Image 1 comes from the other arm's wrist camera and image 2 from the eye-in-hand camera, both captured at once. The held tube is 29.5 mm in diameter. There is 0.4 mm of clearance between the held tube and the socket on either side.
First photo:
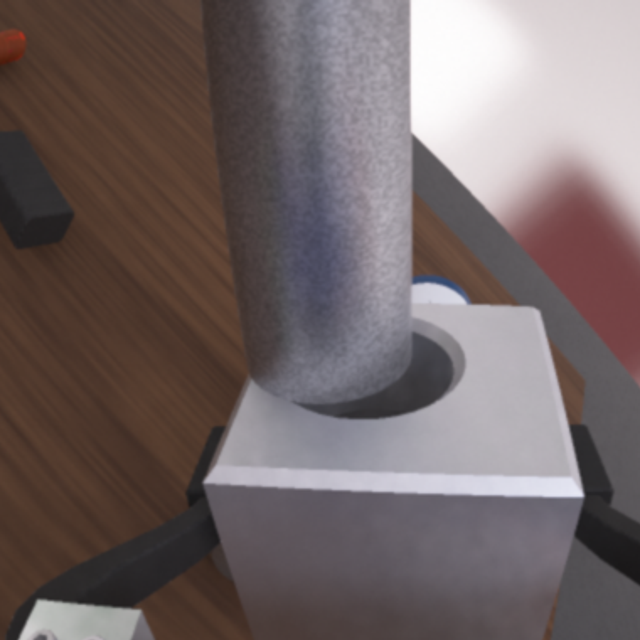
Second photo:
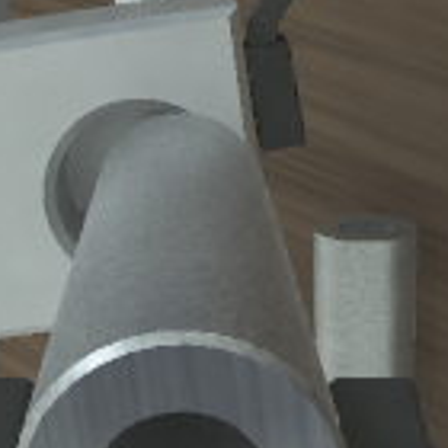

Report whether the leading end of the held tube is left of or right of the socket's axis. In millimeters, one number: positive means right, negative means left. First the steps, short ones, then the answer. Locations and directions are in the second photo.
Leading end at (181, 195), socket at (140, 194)
Gap along the axis ≈ 0.1 mm
Pushed straight in, it lands at (181, 195)
Its miss has a component of 41.0 px right
Scale that way ≈ 5.69 px/mm
Offset = 41.0 / 5.69 = 7.2 mm
Answer: 7.2

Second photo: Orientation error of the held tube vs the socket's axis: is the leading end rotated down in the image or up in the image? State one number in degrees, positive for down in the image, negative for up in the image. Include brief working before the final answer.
Leading end at (181, 195)
50 mm back along its center line: (181, 278)
If it were straight, that would be at (181, 278)
The difference has a component of 0.0 px up in the image
At about 7.04 px/mm, that's 0.0 / 7.04 = 0.0 mm
Its back end leans asin(0.0 / 50) = 0° that way
Answer: 0

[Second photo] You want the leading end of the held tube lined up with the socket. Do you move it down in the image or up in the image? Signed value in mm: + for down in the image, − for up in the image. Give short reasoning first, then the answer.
Leading end at (181, 195), socket at (140, 194)
Gap along the axis ≈ 0.1 mm
Pushed straight in, it lands at (181, 195)
Its miss has a component of 0.4 px down in the image
Scale that way ≈ 5.52 px/mm
Offset = 0.4 / 5.52 = 0.1 mm
Answer: -0.1

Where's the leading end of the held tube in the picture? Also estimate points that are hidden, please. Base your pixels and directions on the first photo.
(329, 354)

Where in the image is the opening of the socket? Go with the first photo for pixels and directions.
(368, 359)

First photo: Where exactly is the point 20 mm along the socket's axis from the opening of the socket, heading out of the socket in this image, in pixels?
(363, 254)

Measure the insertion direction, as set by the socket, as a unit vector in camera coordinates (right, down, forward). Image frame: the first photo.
[0.01, 0.78, 0.63]

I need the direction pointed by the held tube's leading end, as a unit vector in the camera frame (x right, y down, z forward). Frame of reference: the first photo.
[0.01, 0.78, 0.63]

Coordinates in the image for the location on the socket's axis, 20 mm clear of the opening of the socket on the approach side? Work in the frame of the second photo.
(136, 223)

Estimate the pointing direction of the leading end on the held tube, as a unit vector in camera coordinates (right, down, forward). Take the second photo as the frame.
[0.00, -0.38, 0.92]

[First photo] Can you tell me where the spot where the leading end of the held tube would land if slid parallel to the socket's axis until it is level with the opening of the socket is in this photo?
(329, 355)
